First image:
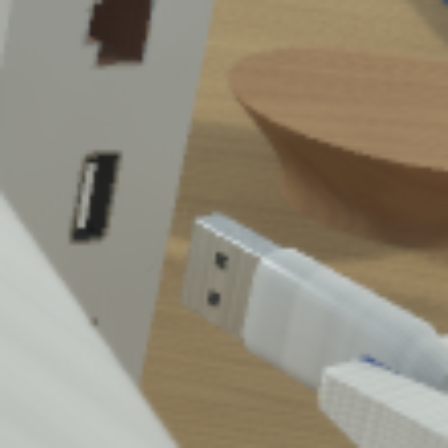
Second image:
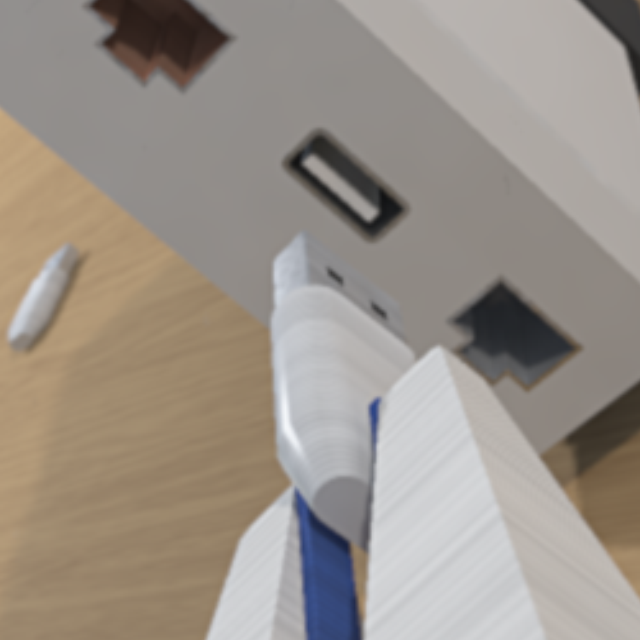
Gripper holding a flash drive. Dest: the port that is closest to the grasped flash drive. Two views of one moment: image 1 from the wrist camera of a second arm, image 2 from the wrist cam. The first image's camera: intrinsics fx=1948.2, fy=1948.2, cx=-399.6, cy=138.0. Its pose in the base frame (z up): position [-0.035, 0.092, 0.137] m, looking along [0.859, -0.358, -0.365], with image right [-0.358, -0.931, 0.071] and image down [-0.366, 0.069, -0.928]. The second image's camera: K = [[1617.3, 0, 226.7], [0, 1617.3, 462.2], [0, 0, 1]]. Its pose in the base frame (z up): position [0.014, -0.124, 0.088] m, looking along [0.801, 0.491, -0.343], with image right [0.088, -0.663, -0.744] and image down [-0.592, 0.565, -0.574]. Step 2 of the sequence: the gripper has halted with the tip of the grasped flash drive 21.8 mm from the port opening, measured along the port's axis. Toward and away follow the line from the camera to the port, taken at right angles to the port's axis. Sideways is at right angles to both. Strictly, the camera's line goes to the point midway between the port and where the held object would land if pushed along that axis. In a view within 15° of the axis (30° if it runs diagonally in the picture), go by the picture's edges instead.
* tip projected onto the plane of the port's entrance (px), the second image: (343, 177)
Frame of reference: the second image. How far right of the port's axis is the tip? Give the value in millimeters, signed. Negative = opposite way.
-0.3
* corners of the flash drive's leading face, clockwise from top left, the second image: (304, 227), (400, 304), (367, 336), (271, 262)
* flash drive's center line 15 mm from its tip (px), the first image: (286, 309)
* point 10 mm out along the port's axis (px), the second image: (343, 232)
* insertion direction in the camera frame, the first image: [-0.36, -0.37, 0.86]
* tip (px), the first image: (198, 257)
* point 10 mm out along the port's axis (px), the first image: (138, 227)
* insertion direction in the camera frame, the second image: [0.09, -0.59, 0.80]
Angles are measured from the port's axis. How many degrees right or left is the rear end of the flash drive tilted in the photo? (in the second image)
5° right.
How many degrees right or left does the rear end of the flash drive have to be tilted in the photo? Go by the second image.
5° left.
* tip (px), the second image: (336, 283)
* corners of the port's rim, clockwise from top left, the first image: (87, 156), (118, 153), (102, 237), (72, 240)
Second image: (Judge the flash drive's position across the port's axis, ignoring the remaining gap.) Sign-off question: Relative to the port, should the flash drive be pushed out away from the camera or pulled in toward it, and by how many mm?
Out away from the camera, 1.0 mm
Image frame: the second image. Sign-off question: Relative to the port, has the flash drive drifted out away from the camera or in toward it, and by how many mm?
In toward the camera, 1.0 mm
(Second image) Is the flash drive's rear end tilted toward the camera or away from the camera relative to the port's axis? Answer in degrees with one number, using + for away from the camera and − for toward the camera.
-4
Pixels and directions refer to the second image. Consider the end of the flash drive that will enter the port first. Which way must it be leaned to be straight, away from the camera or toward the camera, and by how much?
Toward the camera, 4°
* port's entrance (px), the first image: (95, 197)
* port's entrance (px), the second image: (346, 186)
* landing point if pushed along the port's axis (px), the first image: (99, 191)
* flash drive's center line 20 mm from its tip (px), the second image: (350, 389)
